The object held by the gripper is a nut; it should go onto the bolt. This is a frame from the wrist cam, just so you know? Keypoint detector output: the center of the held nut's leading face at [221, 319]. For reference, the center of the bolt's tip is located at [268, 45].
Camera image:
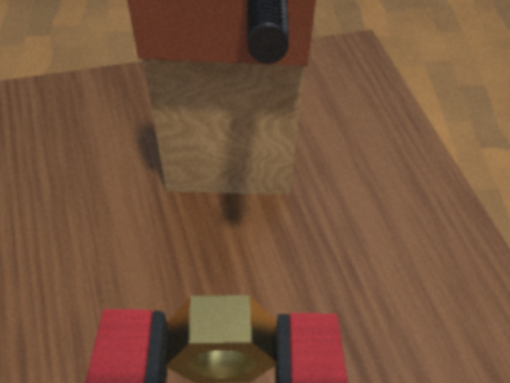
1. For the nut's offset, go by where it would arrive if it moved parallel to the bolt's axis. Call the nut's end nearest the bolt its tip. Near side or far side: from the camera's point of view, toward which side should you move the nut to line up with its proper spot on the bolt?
Near side

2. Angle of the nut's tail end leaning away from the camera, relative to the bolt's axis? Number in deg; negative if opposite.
0

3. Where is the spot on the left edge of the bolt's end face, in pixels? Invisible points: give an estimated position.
[247, 44]

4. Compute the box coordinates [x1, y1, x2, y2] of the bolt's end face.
[247, 24, 288, 64]

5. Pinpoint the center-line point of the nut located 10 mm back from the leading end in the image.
[222, 364]

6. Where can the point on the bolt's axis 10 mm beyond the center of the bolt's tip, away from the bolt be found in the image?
[268, 68]

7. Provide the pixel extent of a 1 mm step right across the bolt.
3.6

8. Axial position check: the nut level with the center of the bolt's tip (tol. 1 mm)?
No

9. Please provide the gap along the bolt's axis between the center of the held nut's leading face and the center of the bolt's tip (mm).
85.0 mm

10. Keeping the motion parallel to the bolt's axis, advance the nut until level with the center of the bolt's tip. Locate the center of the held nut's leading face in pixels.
[230, 56]

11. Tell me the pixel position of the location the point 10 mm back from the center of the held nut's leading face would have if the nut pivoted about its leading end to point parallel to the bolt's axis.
[220, 364]
